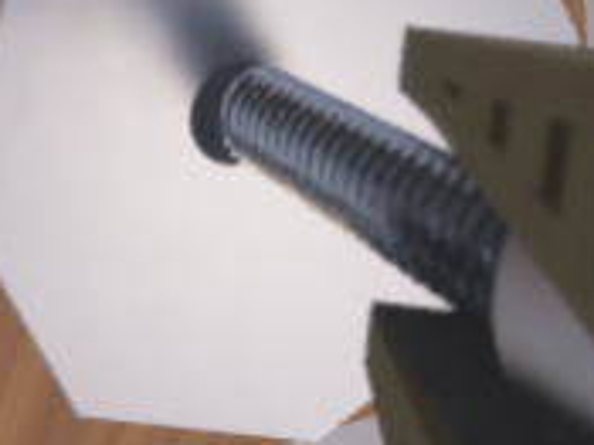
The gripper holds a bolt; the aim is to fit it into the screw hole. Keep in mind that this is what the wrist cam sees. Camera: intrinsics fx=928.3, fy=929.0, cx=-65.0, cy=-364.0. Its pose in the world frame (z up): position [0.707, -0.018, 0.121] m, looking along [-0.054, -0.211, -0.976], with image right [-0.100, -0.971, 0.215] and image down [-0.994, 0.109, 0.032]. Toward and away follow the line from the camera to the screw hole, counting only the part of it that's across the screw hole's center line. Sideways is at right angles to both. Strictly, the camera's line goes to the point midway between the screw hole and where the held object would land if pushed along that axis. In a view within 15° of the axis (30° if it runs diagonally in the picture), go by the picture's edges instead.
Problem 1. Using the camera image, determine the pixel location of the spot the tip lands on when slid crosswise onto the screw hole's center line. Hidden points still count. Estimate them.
x=243, y=119
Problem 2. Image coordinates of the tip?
x=261, y=115
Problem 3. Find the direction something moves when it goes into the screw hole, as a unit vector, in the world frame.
[0.00, 0.00, -1.00]
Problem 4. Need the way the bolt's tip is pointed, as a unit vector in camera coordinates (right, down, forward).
[-0.23, 0.17, 0.96]
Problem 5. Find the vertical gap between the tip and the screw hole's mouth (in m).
0.0010
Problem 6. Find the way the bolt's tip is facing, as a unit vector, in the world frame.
[-0.19, 0.04, -0.98]
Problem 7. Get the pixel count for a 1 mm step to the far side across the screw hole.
8.6
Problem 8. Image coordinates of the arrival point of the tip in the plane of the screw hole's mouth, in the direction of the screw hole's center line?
x=256, y=110
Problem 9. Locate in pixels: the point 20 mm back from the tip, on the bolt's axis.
x=401, y=196
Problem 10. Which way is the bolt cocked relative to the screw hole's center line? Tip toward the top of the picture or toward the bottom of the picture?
down
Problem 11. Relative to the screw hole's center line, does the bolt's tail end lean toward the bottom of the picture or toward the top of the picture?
up
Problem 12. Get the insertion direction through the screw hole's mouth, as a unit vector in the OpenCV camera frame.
[-0.22, -0.03, 0.98]
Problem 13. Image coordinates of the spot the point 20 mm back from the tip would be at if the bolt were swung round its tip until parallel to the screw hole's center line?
x=400, y=248
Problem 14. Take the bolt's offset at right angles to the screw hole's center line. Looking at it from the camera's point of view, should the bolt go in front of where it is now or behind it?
front
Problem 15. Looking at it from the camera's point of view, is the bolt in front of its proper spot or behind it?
behind
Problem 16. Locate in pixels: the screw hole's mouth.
x=237, y=113
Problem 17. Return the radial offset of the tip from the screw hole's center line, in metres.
0.0021
